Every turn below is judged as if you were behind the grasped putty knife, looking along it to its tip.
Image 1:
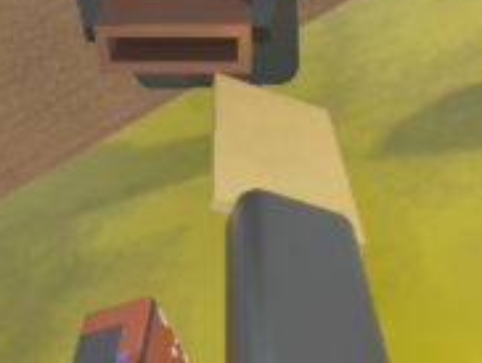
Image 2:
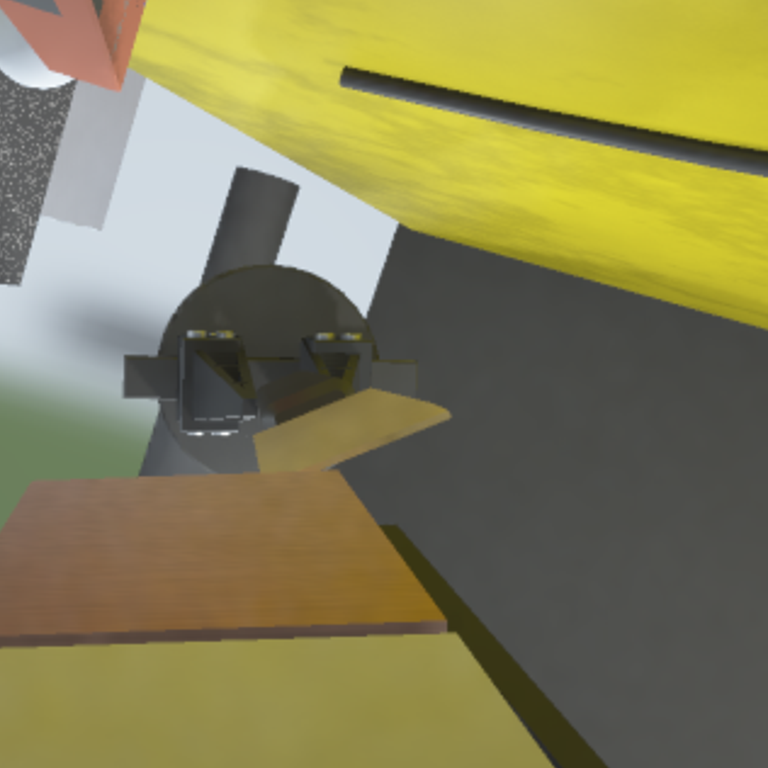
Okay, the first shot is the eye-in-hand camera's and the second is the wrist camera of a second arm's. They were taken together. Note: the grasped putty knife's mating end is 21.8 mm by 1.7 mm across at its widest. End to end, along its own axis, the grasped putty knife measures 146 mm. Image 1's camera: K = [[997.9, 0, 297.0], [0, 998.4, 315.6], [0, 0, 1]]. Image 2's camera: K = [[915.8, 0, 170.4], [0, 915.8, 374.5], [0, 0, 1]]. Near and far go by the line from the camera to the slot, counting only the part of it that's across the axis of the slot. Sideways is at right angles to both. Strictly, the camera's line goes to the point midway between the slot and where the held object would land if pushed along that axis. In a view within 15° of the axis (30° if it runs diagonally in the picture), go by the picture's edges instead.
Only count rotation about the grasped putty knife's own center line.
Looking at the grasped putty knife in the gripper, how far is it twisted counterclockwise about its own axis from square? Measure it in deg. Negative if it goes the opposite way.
-23
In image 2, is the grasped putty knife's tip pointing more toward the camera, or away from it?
Toward
